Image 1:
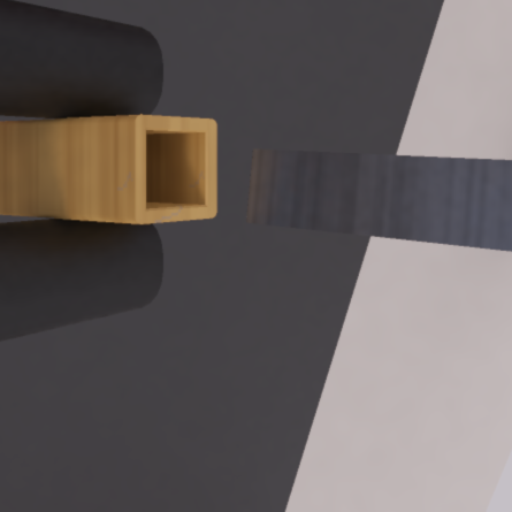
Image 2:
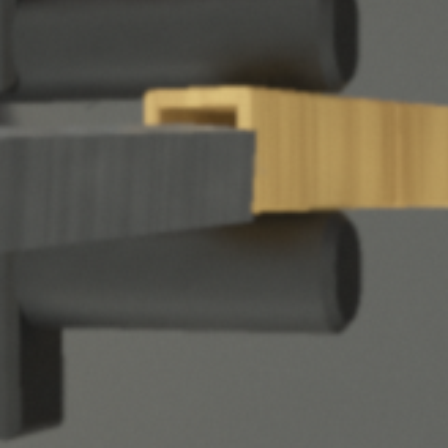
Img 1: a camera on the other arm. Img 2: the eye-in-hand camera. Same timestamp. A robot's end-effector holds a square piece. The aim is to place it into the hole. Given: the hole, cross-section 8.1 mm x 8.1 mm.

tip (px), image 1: x=272, y=187
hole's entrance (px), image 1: x=178, y=168
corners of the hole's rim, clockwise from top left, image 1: x=147, y=129, x=206, y=132, x=206, y=204, x=147, y=208
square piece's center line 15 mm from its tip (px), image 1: x=388, y=196
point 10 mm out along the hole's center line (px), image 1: x=247, y=169
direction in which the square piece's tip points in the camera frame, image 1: [-0.86, -0.04, 0.51]
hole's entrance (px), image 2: x=197, y=150
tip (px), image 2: x=216, y=171
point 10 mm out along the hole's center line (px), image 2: x=139, y=148
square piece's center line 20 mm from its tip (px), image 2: x=91, y=180
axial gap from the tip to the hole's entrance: 7.7 mm
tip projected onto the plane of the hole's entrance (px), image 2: x=258, y=172
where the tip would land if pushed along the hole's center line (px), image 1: x=221, y=186
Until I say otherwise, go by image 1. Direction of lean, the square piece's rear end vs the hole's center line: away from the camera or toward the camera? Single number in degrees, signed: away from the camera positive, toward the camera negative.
+1
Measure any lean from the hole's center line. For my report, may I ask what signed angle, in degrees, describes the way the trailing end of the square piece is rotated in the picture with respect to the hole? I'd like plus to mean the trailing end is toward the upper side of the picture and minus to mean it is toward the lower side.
-2°
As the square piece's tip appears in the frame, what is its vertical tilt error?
Tip tilted up
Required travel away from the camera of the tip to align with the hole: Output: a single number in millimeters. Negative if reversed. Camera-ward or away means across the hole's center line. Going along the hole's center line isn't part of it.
-6.3
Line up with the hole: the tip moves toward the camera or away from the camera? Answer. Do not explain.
toward
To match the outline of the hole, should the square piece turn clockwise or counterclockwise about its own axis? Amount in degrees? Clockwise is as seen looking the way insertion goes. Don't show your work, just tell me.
6 degrees counterclockwise
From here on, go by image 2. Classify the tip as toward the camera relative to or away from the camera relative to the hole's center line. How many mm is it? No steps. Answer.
6.3 mm toward
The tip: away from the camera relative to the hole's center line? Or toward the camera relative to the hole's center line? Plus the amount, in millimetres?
6.3 mm toward
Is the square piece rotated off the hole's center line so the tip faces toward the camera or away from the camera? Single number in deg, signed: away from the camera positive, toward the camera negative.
+1
